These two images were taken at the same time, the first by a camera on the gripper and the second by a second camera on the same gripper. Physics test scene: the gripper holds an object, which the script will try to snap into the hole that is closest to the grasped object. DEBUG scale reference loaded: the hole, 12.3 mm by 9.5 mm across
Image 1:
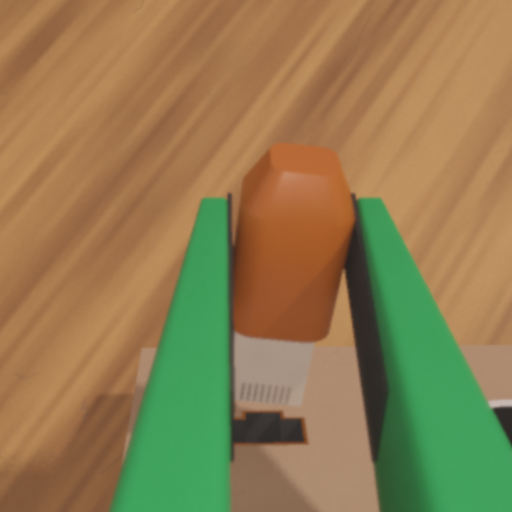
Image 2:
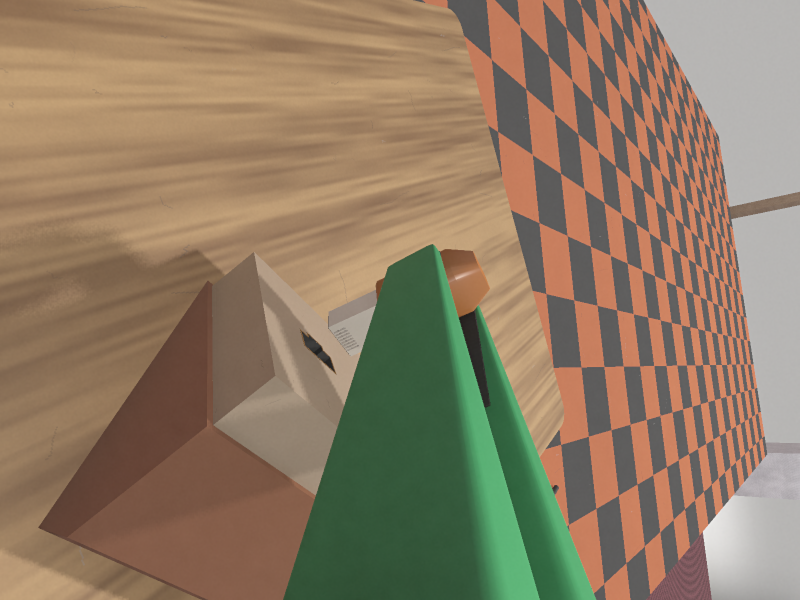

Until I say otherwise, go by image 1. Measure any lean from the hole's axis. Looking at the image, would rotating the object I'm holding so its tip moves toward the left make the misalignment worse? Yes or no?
Yes
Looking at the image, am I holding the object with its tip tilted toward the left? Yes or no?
Yes
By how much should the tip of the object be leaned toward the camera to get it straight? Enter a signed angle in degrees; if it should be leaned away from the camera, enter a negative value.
14°
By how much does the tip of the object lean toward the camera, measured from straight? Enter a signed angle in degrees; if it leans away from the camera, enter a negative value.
-14°
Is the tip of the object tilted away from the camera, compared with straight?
Yes
